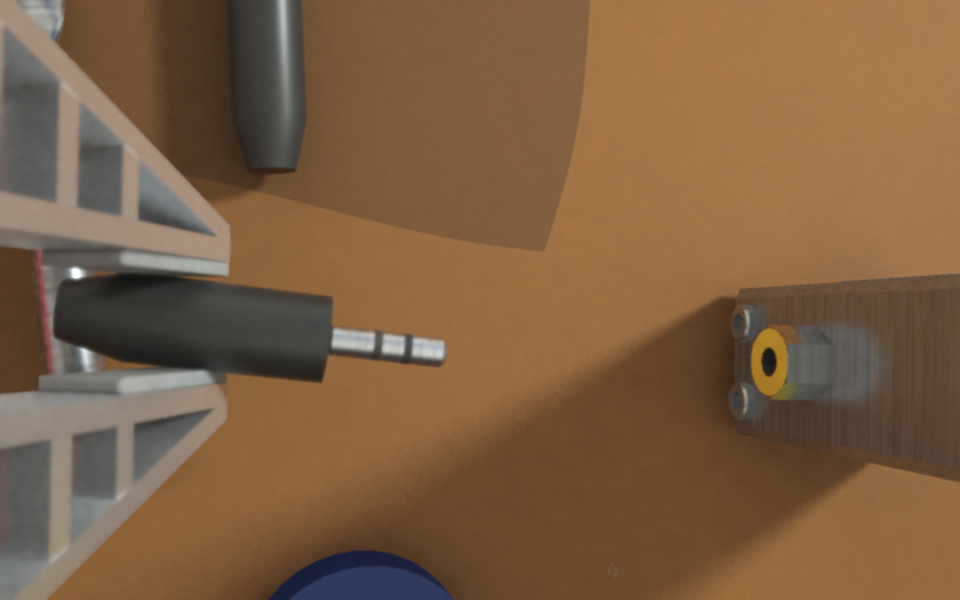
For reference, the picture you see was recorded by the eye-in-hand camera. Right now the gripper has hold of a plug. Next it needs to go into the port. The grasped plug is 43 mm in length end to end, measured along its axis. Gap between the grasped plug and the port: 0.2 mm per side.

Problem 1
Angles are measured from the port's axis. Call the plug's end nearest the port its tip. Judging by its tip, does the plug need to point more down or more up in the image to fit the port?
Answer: up
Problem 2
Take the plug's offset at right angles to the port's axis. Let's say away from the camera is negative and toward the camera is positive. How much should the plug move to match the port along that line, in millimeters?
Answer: -1.5 mm
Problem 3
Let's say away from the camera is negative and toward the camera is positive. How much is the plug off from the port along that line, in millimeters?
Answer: +1.5 mm
